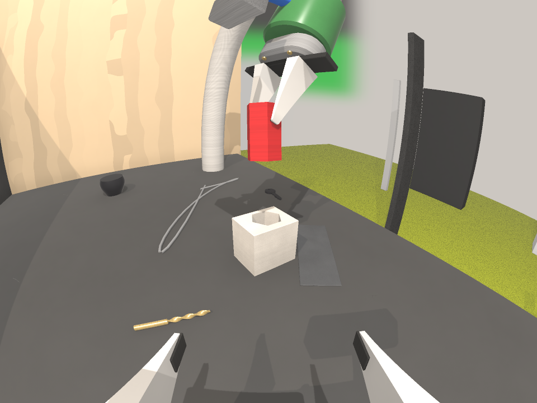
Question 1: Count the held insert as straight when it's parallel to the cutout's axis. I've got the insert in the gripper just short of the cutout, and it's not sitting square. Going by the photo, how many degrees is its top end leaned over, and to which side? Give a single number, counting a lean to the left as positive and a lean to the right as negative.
1.9°
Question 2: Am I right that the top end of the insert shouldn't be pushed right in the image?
No
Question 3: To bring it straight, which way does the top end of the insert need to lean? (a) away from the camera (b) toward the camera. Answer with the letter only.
b
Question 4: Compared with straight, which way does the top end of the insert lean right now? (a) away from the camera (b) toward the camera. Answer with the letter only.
a
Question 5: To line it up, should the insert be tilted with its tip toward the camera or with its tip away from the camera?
Tilt it 8.8° with its tip away from the camera.
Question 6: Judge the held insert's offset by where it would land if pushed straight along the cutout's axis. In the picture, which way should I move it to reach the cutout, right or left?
right
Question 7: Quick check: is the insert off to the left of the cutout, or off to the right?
It's off to the left.
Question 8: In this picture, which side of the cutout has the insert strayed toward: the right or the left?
It has strayed toward the left.
